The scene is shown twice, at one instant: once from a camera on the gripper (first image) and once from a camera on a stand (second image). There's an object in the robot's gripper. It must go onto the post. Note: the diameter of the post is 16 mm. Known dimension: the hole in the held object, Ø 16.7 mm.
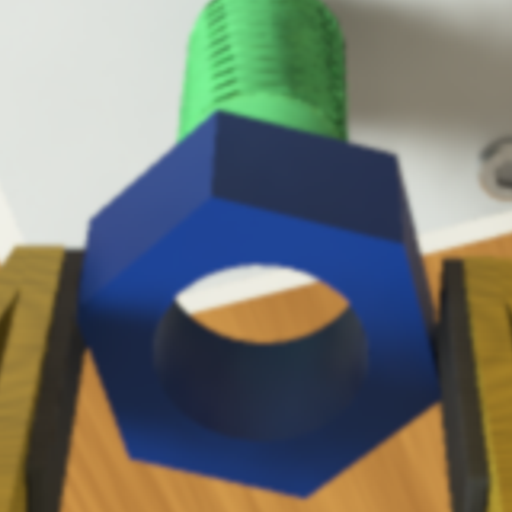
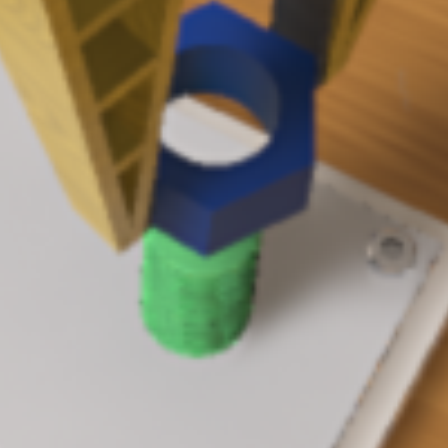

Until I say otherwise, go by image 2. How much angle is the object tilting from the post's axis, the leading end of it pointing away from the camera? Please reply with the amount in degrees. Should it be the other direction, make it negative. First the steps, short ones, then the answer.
Leading end at (206, 152)
10 mm back along its center line: (211, 116)
If it were straight, that would be at (209, 114)
The difference has a component of 1.6 px towards the camera
At about 7.05 px/mm, that's 1.6 / 7.05 = 0.2 mm
Its rear end leans asin(0.2 / 10) = 1° that way, so its leading end points away from the camera
Answer: 1
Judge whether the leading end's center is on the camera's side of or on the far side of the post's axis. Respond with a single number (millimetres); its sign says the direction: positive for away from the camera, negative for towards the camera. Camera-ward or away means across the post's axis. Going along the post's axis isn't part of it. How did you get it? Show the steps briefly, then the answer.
Image 2: leading end at (206, 152), post at (204, 221)
Image 1: leading end at (263, 259), post at (261, 172)
Let g be the gap along the axis, d the offset away from image 2's camera, and s the offset to the right in image 2
s ≈ -0.6 mm
In image 2 it looks 8.6 mm out along the axis: 0.45 g + 0.89 d = 8.6
In image 1 it looks 7.2 mm out along the axis: 0.48 g - 0.58 d + 0.66 s = 7.2
Solving: g = 17.1 mm, d = 1.0 mm
Answer: 1.0
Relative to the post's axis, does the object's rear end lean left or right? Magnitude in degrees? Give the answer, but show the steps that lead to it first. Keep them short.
Leading end at (206, 152)
10 mm back along its center line: (211, 116)
If it were straight, that would be at (209, 114)
The difference has a component of 1.8 px right
At about 7.97 px/mm, that's 1.8 / 7.97 = 0.2 mm
Its rear end leans asin(0.2 / 10) = 1° that way, so its leading end points left
Answer: 1° right
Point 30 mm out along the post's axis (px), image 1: (255, 359)
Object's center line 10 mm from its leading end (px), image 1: (261, 329)
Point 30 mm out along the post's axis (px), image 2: (214, 110)
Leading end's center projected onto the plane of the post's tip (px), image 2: (200, 213)
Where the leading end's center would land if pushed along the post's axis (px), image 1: (266, 161)
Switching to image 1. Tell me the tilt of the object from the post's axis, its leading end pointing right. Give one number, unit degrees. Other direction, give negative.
0
